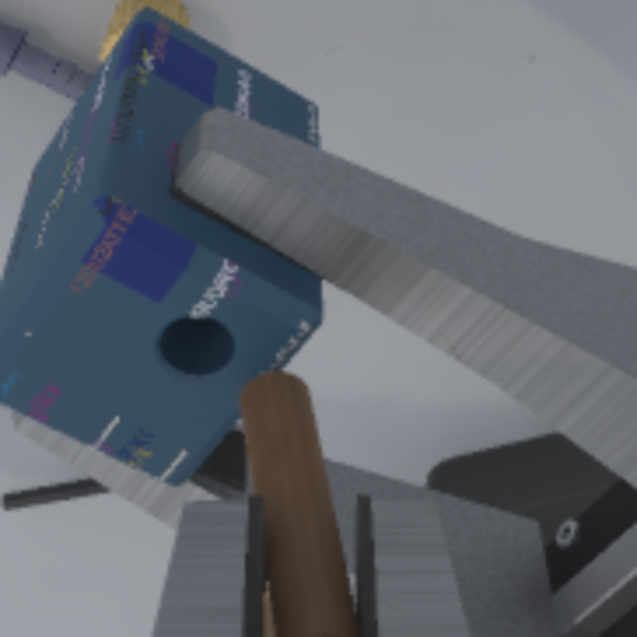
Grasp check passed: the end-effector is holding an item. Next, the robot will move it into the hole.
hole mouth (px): [196, 349]
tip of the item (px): [274, 399]
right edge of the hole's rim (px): [234, 351]
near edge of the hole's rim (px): [197, 319]
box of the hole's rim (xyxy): [159, 319, 234, 378]
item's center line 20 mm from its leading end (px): [296, 516]
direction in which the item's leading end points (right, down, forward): [-0.13, -0.67, 0.73]
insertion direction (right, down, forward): [0.01, -0.67, 0.74]
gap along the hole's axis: 1.9 mm
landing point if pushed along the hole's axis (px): [275, 388]
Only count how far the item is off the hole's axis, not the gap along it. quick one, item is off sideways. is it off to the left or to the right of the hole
to the right
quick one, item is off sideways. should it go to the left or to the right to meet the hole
to the left
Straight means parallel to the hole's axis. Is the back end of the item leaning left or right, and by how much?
Right, 8°
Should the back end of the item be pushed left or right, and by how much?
Left, 8°
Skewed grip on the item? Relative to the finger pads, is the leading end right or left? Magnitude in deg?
8 degrees left
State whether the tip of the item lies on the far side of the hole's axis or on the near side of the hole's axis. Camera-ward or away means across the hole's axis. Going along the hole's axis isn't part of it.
far side
